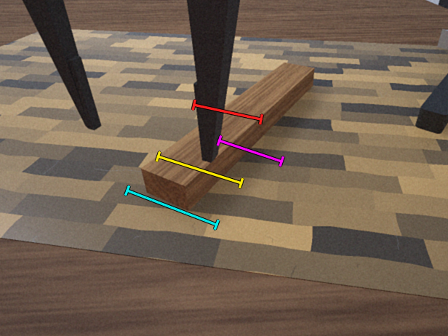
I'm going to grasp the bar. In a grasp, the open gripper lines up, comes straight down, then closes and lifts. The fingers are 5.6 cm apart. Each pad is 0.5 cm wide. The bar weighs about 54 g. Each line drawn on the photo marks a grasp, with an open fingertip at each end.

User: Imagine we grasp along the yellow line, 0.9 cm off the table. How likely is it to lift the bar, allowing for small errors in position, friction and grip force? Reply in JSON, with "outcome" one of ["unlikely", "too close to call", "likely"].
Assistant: {"outcome": "likely"}
